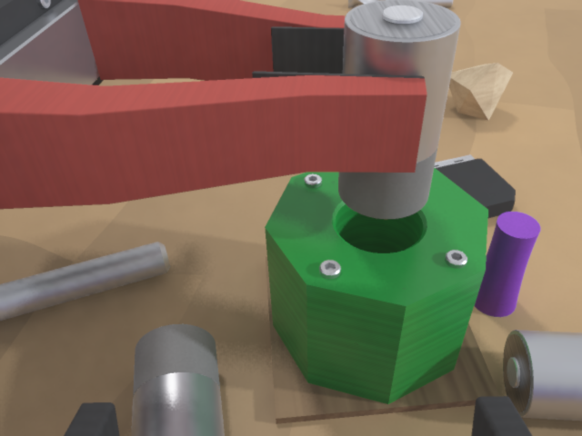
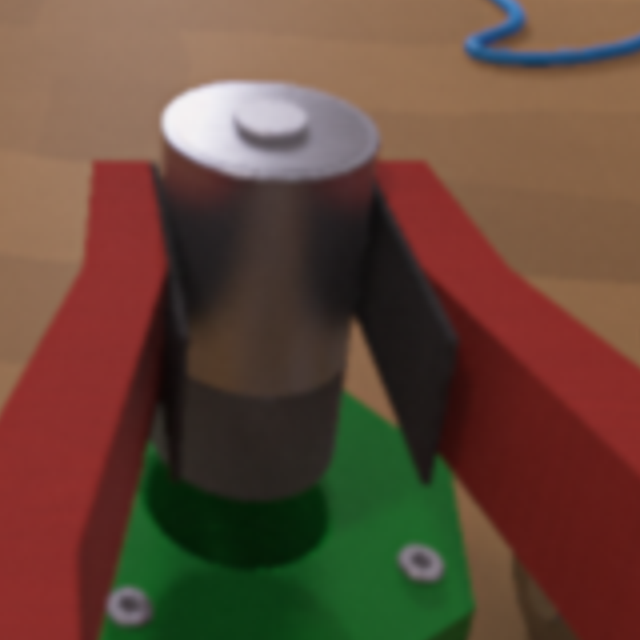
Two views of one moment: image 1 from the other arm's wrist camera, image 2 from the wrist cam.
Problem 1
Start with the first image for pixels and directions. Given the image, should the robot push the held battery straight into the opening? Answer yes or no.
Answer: Yes. It's lined up and straight, so slide it straight in.
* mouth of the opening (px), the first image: [379, 220]
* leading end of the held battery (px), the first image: [382, 190]
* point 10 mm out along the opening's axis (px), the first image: [381, 194]
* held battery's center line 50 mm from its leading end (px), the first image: [401, 17]
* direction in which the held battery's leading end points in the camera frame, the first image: [0.03, 0.75, 0.66]
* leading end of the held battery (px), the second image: [239, 434]
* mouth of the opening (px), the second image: [236, 494]
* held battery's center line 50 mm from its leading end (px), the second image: [269, 124]
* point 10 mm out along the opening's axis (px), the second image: [241, 442]
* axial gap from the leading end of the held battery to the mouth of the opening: 11.2 mm
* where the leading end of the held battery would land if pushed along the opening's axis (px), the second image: [234, 492]
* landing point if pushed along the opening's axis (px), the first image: [379, 219]
